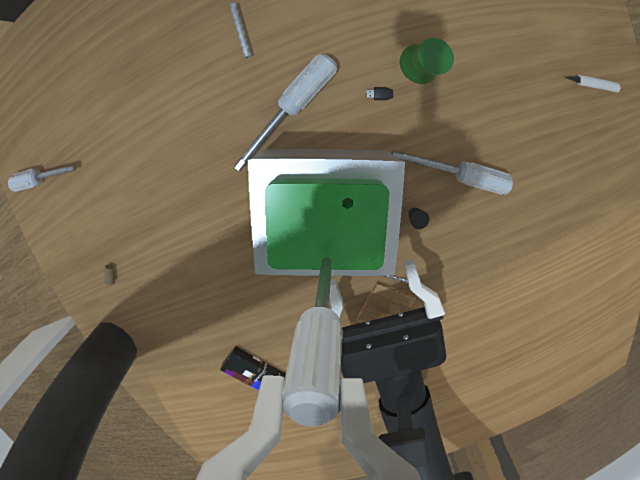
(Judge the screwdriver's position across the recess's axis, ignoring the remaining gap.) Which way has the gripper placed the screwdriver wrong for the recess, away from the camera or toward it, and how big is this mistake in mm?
Away from the camera, 37 mm.

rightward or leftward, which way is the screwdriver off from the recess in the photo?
leftward

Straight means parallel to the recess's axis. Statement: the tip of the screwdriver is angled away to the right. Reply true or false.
true

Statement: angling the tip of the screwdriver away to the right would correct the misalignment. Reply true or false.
false
